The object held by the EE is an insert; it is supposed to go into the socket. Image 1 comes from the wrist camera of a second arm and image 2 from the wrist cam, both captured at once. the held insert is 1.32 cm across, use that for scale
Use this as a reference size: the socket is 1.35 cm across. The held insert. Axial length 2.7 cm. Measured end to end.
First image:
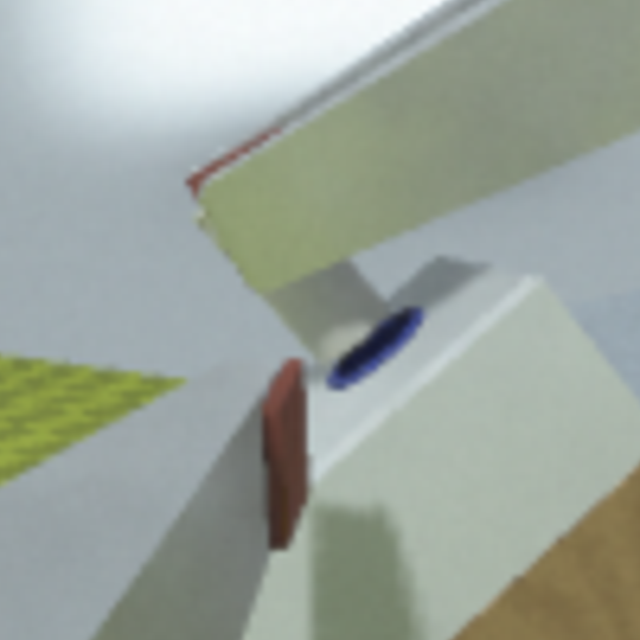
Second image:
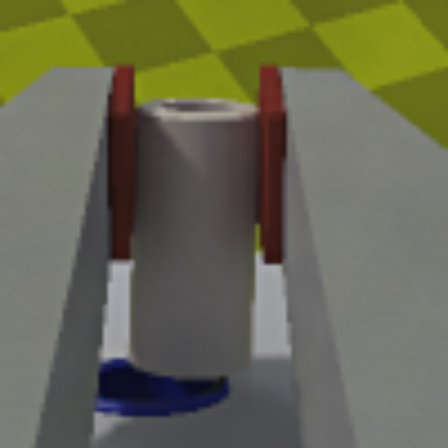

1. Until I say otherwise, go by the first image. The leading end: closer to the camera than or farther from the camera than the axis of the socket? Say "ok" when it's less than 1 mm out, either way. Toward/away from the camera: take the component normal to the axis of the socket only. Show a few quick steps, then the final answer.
The first image: leading end at [354, 334], socket at [373, 344]
The second image: leading end at [190, 359], socket at [147, 379]
Let g be the gap along the axis, d the offset away from the first image's camera, and s the offset to the right in the first image
s ≈ -1.2 mm
In the first image it looks 2.9 mm out along the axis: 0.97 g + 0.23 d = 2.9
In the second image it looks 4.6 mm across the axis (right is positive): 1.0 d - 0.04 s = 4.6
Solving: g = 1.9 mm, d = 4.6 mm
So: farther
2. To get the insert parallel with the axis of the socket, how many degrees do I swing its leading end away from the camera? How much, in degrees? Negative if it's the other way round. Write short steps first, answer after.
If it were straight, the insert would be seen about 77° from end-on
It's seen about 79° from end-on
Its rear end leans 79 - 77 = 2° farther from the camera, so its leading end points closer to the camera
So: 2
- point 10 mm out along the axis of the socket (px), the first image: [328, 291]
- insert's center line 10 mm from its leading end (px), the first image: [309, 282]
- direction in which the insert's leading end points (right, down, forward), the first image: [0.60, 0.74, 0.29]
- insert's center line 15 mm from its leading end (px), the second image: [195, 222]
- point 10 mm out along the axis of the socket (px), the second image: [146, 288]
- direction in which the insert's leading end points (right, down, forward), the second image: [-0.04, 0.99, 0.14]
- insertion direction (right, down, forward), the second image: [0.00, 0.99, 0.14]
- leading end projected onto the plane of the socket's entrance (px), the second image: [190, 376]
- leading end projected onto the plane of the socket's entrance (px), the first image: [362, 344]
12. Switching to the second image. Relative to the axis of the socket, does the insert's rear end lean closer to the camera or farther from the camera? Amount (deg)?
0°
